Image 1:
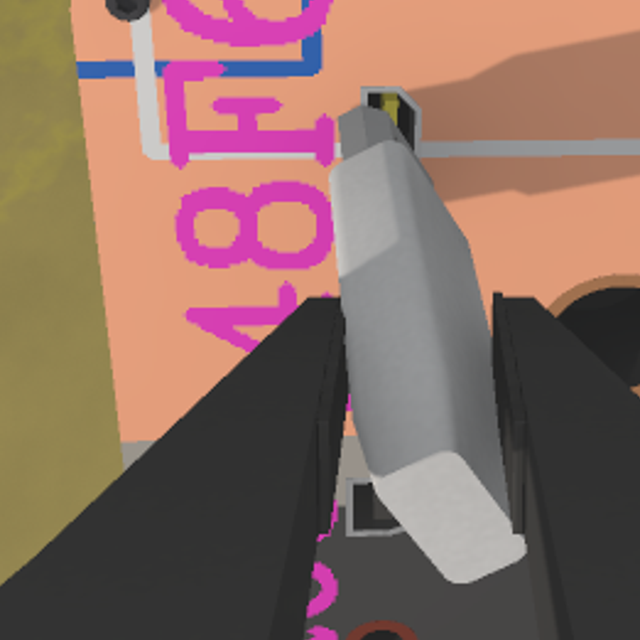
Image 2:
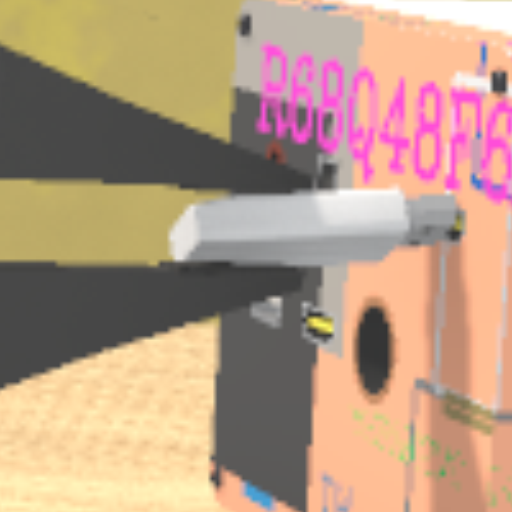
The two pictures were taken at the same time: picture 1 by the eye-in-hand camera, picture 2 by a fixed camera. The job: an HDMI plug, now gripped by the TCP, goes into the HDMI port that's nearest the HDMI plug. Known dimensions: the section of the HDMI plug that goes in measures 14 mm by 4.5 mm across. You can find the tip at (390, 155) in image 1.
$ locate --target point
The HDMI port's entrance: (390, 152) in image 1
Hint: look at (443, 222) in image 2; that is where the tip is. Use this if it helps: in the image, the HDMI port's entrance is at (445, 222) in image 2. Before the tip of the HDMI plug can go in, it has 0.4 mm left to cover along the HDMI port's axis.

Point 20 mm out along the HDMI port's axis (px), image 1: (399, 282)
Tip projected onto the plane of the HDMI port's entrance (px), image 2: (445, 222)

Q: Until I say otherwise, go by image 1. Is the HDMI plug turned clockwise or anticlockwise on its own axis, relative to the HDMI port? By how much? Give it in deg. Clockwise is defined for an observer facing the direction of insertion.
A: 29.2 deg anticlockwise

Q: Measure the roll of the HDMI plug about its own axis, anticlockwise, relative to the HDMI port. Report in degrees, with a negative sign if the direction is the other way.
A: 29.2
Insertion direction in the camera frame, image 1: [-0.06, -0.48, 0.88]
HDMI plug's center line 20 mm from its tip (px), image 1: (413, 286)

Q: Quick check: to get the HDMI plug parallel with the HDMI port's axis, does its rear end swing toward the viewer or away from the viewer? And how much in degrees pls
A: 0.7 deg toward

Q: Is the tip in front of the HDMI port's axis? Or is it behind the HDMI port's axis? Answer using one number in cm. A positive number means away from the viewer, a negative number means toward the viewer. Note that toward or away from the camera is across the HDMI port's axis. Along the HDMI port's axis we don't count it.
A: 0.00

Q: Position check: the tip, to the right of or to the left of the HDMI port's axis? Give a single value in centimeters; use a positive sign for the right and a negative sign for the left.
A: 0.00
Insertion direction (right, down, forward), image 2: [0.95, 0.01, 0.31]
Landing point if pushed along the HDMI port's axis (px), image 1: (390, 152)
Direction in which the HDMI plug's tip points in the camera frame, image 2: [0.95, -0.05, 0.29]

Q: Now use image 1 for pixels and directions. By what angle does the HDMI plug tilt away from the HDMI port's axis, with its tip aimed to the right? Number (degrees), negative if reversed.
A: -3.5
